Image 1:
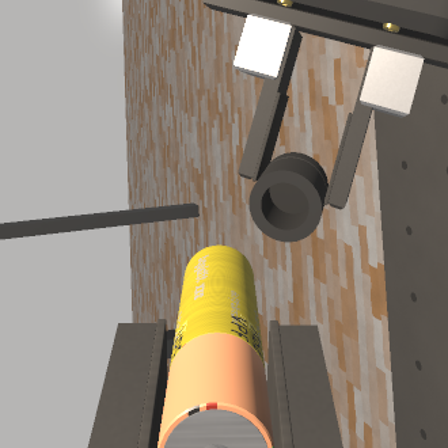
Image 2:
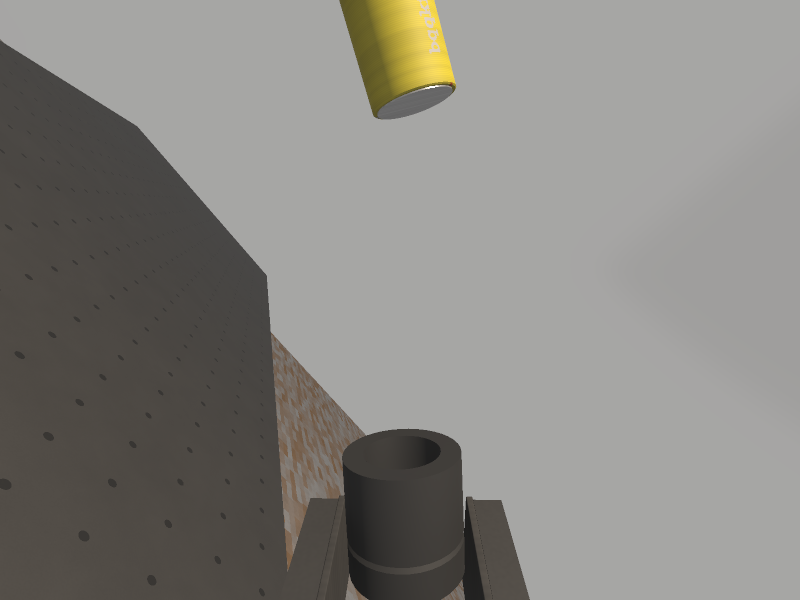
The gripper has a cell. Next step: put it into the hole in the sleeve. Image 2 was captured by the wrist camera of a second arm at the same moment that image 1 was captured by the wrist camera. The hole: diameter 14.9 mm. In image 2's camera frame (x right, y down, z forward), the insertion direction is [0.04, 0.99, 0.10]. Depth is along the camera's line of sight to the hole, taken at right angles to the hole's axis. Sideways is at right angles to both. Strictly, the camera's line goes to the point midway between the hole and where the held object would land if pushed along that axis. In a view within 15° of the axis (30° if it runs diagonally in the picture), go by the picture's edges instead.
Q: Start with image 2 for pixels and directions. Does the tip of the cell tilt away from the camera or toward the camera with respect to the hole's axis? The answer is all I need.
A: Away
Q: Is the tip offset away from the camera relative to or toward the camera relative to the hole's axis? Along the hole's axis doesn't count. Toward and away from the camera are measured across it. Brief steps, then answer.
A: Image 2: tip at (414, 104), hole at (401, 451)
Image 1: tip at (219, 278), hole at (284, 206)
Let g be the gap along the axis, d the offset away from image 2's camera, and s the offset to the right in image 2
s ≈ 5.0 mm
In image 2 it looks 54.3 mm out along the axis: 0.91 g + 0.41 d - 0.01 s = 54.3
In image 1 it looks 19.1 mm out along the axis: 0.36 g + 0.92 d + 0.17 s = 19.1
Solving: g = 61.7 mm, d = -4.3 mm
Answer: Toward
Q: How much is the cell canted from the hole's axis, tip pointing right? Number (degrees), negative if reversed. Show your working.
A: Tip at (414, 104)
10 mm back along its center line: (397, 39)
If it were straight, that would be at (412, 39)
The difference has a component of 15.2 px left
At about 6.19 px/mm, that's 15.2 / 6.19 = 2.5 mm
Its rear end leans asin(2.5 / 10) = 14° that way, so its tip points right
Answer: 14
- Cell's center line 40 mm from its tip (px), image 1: (216, 406)
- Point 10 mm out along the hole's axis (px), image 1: (279, 218)
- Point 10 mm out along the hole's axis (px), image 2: (399, 400)
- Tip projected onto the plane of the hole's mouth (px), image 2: (429, 460)
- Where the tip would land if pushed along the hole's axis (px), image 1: (272, 187)
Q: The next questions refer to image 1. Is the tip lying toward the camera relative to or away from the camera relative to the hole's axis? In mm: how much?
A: Toward, 3.4 mm
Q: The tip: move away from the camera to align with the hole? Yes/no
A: Yes
